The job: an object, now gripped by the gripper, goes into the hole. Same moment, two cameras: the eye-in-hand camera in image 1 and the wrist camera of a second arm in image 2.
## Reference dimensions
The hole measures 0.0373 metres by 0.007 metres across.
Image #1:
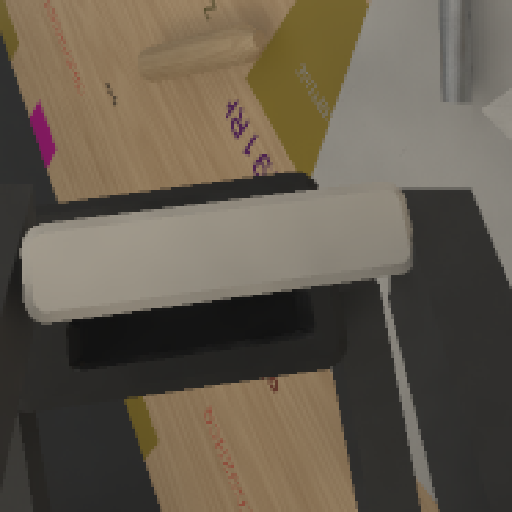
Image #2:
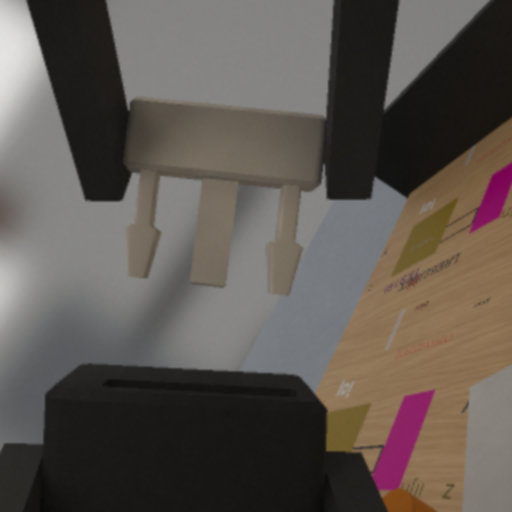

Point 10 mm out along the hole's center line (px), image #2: [202, 335]
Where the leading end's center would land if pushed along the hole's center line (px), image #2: [203, 379]
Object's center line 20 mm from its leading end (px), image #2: [219, 190]
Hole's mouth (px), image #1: [190, 328]
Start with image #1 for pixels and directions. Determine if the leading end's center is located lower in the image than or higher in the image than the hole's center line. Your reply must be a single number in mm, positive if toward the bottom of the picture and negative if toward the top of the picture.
-8.1
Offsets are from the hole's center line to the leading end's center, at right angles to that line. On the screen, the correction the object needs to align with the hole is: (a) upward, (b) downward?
(b) downward
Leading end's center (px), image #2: [207, 285]
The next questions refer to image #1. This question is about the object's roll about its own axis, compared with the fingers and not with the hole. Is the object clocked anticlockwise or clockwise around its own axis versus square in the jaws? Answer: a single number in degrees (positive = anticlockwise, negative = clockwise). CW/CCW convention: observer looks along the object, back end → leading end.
7.9
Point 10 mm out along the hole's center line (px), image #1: [192, 330]
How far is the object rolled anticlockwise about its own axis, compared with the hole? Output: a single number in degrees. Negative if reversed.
-0.1
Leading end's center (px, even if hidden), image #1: [190, 265]
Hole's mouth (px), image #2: [200, 387]
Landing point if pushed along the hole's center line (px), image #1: [188, 269]
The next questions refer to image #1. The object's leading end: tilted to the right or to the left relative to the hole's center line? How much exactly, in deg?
Left, 4.3°
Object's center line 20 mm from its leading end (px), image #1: [205, 257]
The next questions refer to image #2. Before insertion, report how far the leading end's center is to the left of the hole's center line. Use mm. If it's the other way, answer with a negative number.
-0.7
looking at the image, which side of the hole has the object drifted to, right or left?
right
